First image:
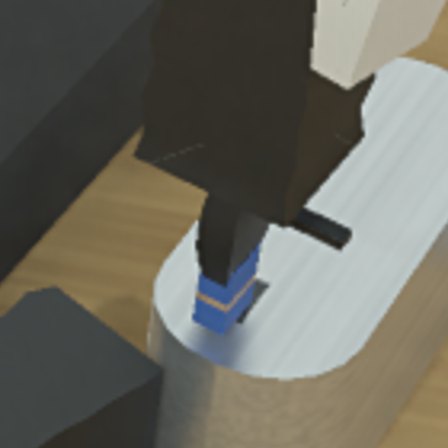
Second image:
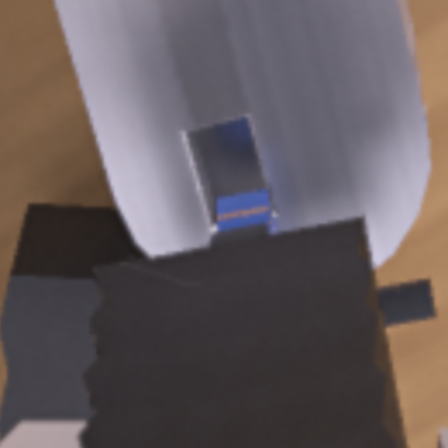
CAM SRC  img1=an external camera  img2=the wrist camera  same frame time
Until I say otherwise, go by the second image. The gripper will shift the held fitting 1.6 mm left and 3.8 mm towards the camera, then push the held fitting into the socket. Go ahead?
Not yet. Roll the held fitting 4 degrees counterclockwise, as seen from its rear end. Then make that move, and guide it straight in.
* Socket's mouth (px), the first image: [234, 294]
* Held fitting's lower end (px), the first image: [221, 312]
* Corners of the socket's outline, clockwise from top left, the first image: [229, 267], [268, 284], [240, 322], [200, 305]
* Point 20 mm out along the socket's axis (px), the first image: [259, 135]
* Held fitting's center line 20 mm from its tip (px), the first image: [247, 157]
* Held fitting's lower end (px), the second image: [250, 233]
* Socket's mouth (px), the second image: [229, 173]
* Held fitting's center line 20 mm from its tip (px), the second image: [255, 359]
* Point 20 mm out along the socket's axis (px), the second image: [222, 285]
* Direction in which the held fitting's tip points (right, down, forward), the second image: [-0.01, -0.49, 0.87]
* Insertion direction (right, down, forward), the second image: [0.01, -0.47, 0.88]
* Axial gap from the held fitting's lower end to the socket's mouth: 0.9 mm
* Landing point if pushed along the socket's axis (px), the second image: [250, 229]
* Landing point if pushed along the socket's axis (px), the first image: [220, 319]
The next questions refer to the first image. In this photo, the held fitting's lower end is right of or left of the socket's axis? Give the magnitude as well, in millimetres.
1.0 mm left
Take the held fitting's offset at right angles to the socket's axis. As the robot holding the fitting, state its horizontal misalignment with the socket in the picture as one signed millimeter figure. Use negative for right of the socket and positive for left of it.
+1.0 mm
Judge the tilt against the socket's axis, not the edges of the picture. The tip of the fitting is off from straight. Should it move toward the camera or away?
toward
